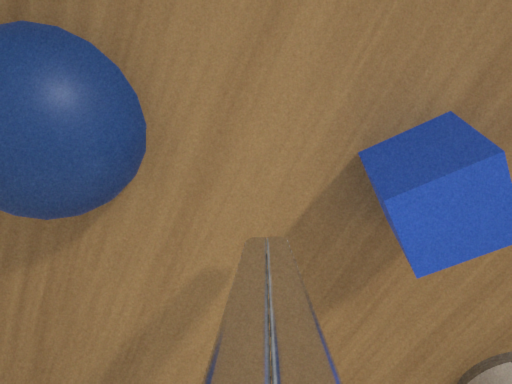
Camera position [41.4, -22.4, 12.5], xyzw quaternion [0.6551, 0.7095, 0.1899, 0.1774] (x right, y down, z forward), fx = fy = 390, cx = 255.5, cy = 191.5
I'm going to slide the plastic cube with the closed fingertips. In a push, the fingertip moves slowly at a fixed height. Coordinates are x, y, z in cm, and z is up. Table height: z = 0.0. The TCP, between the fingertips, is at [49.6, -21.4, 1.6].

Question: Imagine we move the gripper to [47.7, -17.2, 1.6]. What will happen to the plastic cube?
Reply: It slides along with almost no turn.

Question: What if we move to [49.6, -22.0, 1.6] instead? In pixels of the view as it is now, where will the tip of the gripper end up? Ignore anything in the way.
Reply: [248, 239]

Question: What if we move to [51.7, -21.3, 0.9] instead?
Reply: [262, 273]

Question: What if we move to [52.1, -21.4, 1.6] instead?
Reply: [260, 293]

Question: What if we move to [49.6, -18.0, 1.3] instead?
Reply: [360, 242]

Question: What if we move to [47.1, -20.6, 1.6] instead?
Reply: [297, 179]
